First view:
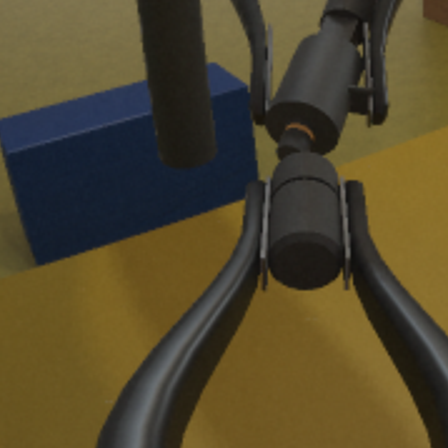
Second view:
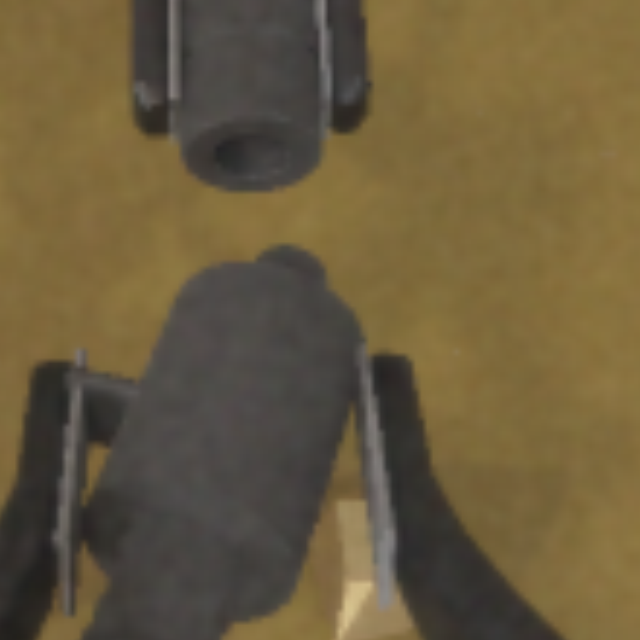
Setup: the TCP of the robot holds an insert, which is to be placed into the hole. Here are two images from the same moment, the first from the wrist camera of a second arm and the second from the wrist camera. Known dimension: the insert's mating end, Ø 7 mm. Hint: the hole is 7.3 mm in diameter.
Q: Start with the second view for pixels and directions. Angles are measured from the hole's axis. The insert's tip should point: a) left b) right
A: a

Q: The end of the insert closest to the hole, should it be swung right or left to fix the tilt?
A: It should be swung left.

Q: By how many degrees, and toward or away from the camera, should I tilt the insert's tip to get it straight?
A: 18 degrees, toward the camera.
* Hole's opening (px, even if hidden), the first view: [305, 178]
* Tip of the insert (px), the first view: [290, 156]
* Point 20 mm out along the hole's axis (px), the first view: [304, 132]
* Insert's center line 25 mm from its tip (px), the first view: [320, 83]
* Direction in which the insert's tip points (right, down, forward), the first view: [-0.29, 0.63, -0.72]
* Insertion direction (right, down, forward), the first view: [-0.01, 0.40, -0.91]
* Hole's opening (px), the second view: [252, 157]
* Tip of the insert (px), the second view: [291, 272]
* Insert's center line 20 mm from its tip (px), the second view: [234, 429]
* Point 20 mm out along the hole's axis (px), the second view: [259, 344]
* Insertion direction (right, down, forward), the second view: [-0.01, -0.82, 0.57]
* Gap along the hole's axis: 12 mm
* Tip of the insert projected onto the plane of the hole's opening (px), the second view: [286, 165]
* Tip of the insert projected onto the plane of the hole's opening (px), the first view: [289, 185]

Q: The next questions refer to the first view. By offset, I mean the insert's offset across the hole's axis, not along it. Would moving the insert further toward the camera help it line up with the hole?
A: Yes

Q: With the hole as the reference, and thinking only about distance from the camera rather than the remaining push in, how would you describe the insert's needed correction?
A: Closer to the camera
